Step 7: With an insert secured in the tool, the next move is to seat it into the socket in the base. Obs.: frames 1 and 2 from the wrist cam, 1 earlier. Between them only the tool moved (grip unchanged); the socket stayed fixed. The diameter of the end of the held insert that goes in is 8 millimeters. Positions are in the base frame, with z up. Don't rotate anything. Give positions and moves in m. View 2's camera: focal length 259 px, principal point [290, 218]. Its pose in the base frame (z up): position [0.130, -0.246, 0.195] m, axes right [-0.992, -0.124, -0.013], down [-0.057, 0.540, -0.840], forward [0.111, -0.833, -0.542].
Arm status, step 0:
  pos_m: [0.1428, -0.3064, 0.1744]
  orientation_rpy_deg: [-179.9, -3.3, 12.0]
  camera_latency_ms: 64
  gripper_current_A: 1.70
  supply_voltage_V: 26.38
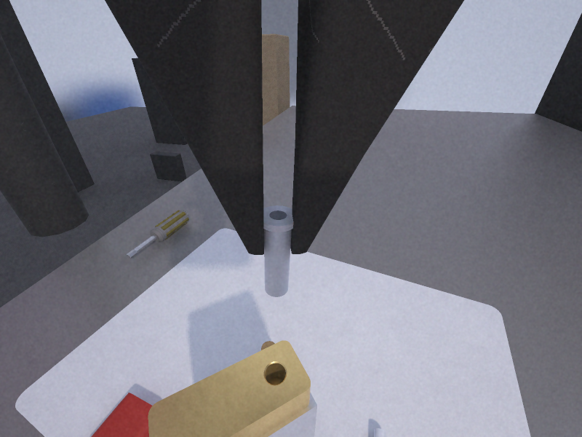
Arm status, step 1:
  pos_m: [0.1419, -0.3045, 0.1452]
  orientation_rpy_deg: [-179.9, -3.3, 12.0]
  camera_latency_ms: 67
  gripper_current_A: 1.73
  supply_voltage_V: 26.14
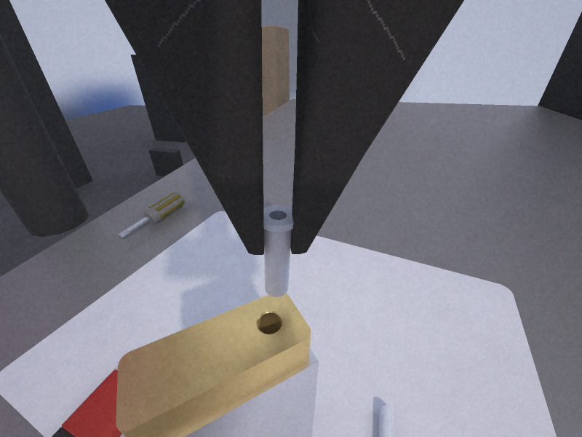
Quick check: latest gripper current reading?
1.73 A

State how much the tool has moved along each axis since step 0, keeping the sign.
[-0.0009, 0.0019, -0.0292]
